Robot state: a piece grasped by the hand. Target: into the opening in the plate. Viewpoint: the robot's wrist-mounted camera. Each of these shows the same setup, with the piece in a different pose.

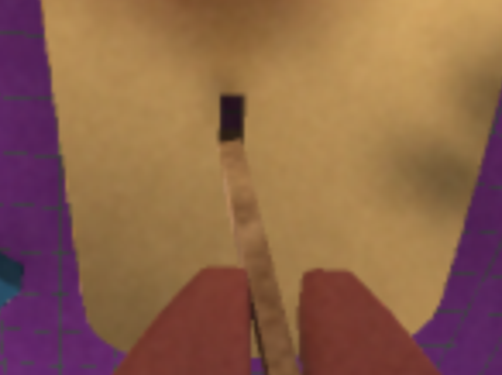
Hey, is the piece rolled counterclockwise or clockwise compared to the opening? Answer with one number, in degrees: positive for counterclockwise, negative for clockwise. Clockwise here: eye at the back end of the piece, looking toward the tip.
6.1
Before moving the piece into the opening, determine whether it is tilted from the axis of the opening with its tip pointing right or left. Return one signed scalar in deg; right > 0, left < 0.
-5.5
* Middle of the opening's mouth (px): (232, 121)

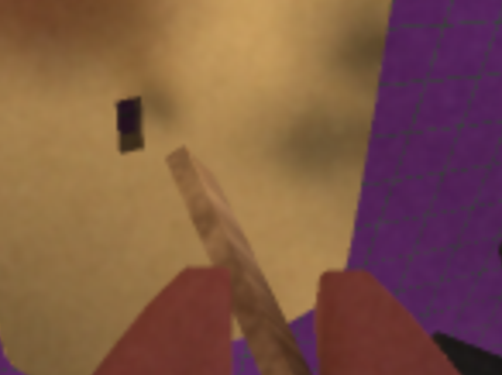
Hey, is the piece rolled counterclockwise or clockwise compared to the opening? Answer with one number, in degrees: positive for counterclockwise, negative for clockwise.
31.5
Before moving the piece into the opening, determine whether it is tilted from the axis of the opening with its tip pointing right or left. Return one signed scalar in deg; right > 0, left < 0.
0.9
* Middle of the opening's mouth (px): (130, 125)

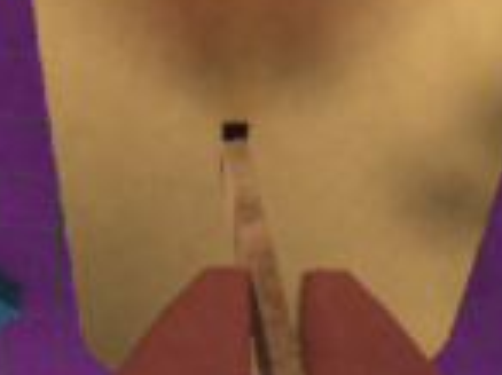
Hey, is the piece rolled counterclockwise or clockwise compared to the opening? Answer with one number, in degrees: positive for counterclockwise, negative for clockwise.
0.0
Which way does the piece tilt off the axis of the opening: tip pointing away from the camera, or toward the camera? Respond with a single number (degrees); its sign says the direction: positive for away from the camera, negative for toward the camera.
-0.6
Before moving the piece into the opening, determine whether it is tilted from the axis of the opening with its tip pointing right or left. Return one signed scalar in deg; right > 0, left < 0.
-7.5
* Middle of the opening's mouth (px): (234, 150)

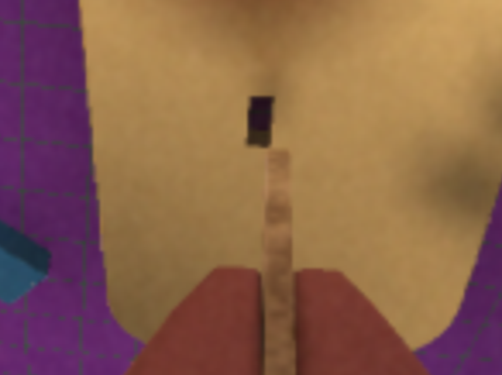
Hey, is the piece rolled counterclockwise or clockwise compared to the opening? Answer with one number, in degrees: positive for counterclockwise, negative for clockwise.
0.6
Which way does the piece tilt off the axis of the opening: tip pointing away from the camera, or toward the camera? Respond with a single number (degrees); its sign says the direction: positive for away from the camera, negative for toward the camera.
5.2
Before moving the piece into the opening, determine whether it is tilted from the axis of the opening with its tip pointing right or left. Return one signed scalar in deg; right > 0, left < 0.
1.0
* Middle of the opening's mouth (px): (260, 122)
